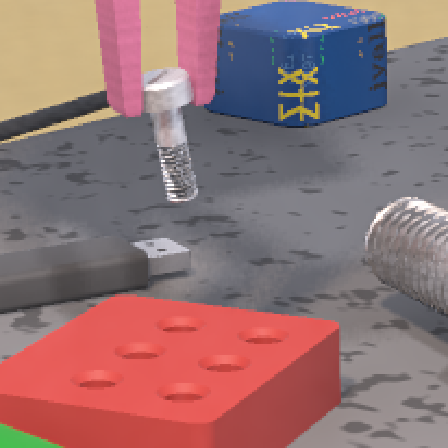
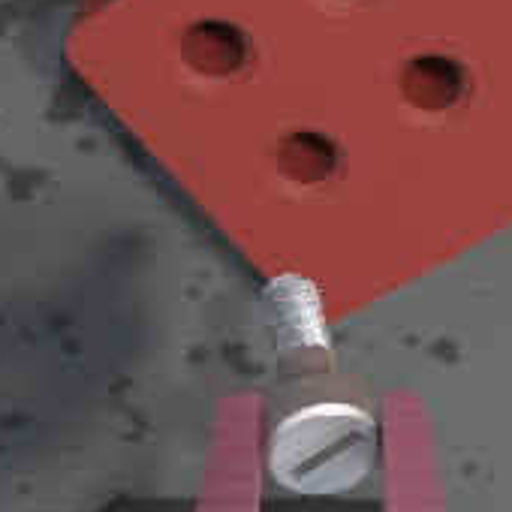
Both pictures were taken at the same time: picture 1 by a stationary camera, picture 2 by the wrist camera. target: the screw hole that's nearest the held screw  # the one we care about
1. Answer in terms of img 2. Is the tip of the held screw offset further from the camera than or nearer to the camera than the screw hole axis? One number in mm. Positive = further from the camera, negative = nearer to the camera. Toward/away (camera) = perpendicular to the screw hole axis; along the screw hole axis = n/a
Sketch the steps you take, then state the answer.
Img 2: tip at (288, 295), screw hole at (305, 164)
Img 1: tip at (182, 197), screw hole at (180, 324)
Let g be the gap along the axis, d the offset away from img 2's camera, and s the offset to the right in img 2
s ≈ -1.1 mm
In img 2 it looks 13.5 mm out along the axis: 0.55 g + 0.83 d = 13.5
In img 1 it looks 24.0 mm out along the axis: 0.95 g + 0.28 d - 0.13 s = 24.0
Solving: g = 25.3 mm, d = -0.5 mm
Answer: -0.5
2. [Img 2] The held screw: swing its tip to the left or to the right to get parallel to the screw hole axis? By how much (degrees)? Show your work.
Tip at (288, 295)
20 mm back along its center line: (318, 424)
If it were straight, that would be at (282, 425)
The difference has a component of 36.4 px to the right
At about 10.59 px/mm, that's 36.4 / 10.59 = 3.4 mm
Its tail end leans asin(3.4 / 20) = 10° that way, so its tip points to the left
Answer: right, 10 deg
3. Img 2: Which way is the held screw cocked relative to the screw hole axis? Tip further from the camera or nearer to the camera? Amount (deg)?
0 deg
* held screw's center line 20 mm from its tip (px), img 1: (162, 98)
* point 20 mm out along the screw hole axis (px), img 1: (177, 224)
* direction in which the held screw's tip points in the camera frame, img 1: [0.21, 0.95, 0.24]
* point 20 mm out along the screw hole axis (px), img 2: (300, 270)
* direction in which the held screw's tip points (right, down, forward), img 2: [-0.18, -0.64, 0.75]
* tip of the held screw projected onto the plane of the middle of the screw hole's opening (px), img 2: (296, 159)
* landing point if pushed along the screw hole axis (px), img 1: (186, 324)
